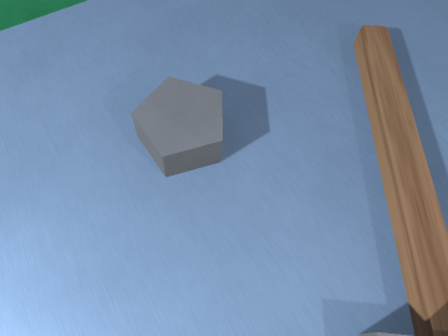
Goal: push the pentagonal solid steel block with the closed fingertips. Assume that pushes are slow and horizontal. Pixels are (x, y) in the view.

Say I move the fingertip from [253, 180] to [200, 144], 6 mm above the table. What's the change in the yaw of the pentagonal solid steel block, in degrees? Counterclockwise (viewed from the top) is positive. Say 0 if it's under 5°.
0
